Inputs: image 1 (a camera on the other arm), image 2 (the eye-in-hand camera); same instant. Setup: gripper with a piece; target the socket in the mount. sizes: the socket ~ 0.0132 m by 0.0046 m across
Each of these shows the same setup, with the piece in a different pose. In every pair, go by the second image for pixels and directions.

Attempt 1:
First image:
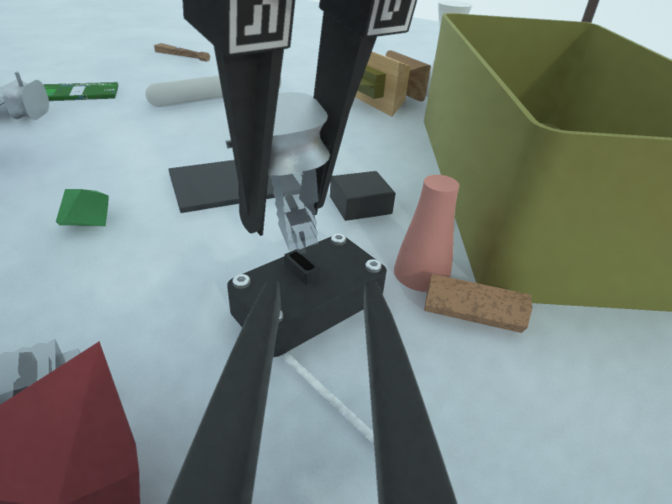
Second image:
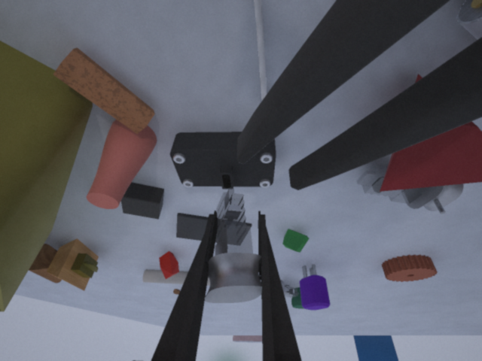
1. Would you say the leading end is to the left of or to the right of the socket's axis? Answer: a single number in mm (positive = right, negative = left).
2.1
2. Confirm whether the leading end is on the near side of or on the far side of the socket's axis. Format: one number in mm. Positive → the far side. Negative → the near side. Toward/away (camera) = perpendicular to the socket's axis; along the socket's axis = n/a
-1.5
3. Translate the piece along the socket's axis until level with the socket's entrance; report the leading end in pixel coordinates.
[230, 180]

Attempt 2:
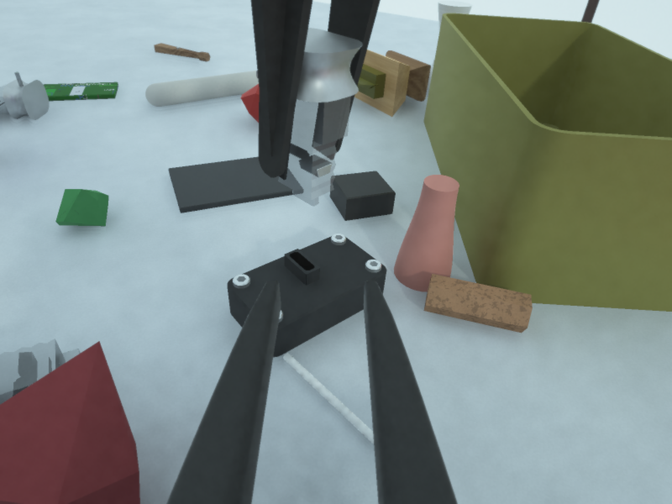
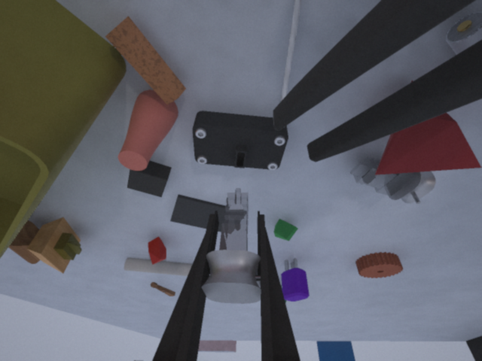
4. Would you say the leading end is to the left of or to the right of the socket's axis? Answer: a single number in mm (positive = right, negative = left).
0.0
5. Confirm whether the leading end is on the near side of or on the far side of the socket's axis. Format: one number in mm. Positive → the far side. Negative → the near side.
-1.7
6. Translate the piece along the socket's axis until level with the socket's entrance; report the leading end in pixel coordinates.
[240, 157]

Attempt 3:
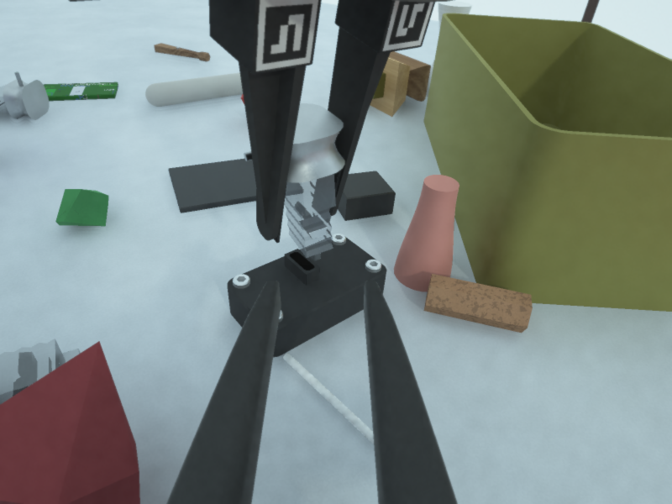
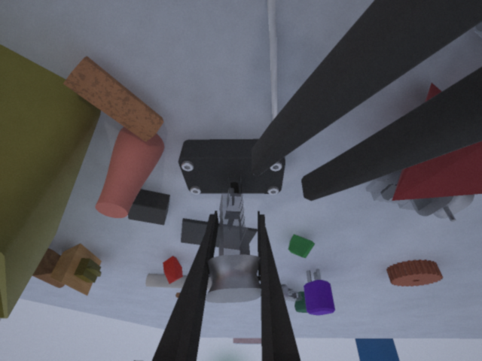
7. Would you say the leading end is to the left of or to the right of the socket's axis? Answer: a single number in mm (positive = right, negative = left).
-2.6
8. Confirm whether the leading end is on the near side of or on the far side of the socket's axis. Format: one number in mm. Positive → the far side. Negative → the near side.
-3.2
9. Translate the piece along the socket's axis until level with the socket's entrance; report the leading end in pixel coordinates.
[230, 185]

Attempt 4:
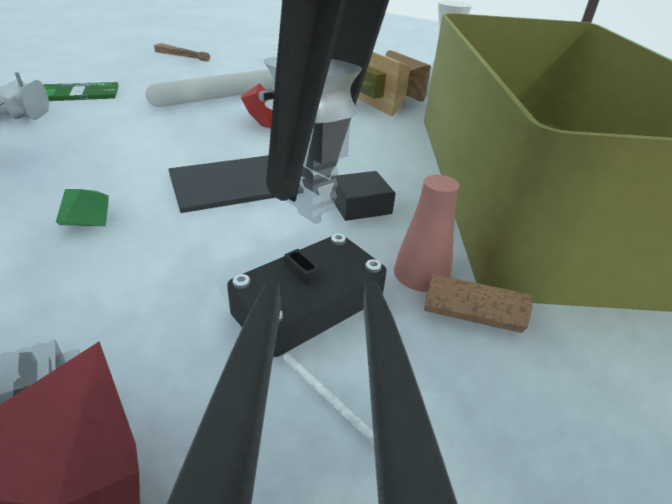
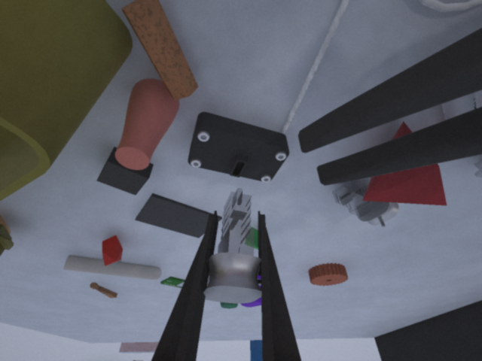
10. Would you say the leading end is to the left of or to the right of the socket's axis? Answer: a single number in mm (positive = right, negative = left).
-0.5
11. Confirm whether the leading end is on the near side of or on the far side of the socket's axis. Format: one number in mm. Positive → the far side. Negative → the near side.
-2.7
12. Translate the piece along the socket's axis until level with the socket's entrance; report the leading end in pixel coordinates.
[237, 166]

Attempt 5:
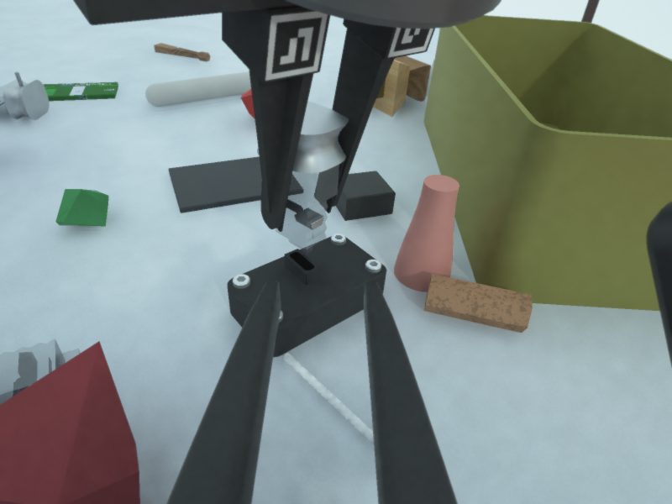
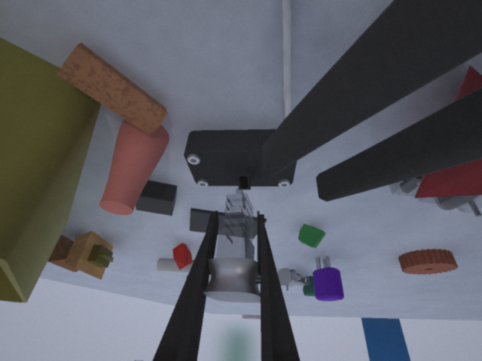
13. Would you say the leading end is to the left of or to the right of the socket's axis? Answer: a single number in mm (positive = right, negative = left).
-1.1
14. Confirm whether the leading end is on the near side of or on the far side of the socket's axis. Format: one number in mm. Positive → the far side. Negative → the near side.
3.2
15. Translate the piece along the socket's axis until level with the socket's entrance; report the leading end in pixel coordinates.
[241, 185]

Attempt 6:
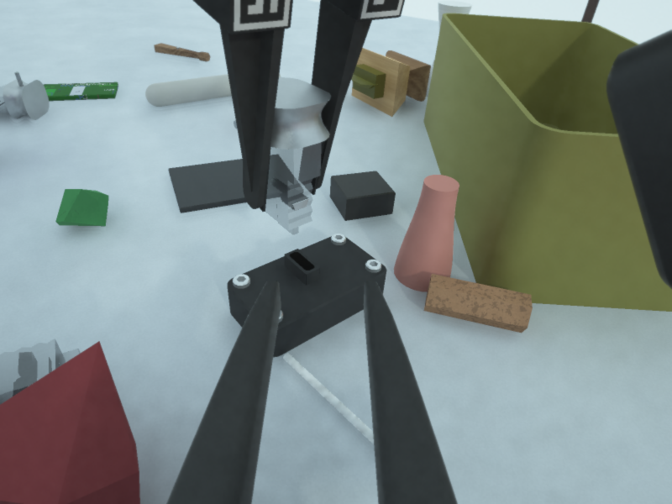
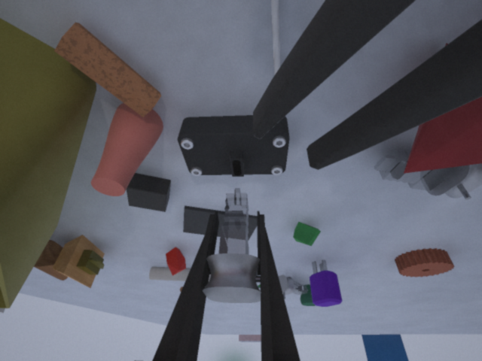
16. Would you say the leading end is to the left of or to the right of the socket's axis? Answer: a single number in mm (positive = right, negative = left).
1.6
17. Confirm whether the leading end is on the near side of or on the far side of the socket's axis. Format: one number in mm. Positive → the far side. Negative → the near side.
8.6
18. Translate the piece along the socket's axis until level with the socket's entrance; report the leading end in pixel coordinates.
[239, 177]
